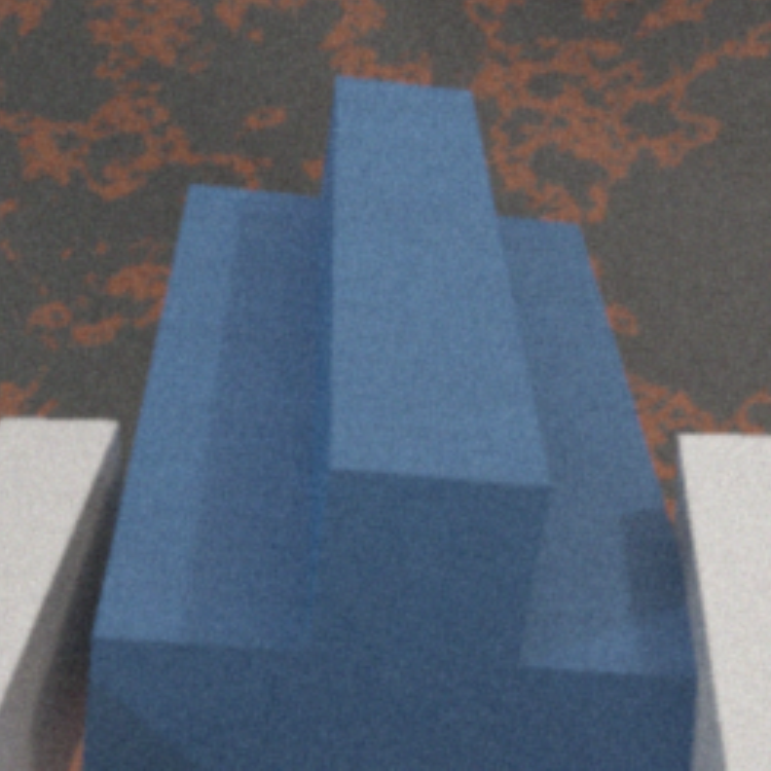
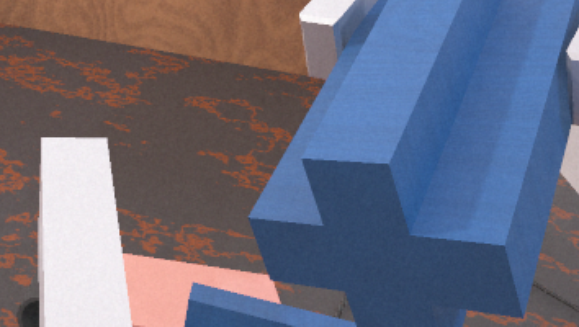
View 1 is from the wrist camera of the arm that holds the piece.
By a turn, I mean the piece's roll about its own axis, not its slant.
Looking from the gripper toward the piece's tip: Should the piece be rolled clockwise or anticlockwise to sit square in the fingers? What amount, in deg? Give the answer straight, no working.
7.4 deg anticlockwise

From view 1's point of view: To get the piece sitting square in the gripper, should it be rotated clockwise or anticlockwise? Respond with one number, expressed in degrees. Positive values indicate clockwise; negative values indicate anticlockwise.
-7.4

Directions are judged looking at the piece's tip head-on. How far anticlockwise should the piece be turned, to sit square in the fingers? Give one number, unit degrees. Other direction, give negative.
-7.4

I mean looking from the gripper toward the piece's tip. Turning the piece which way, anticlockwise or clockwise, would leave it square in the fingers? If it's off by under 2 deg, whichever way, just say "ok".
anticlockwise
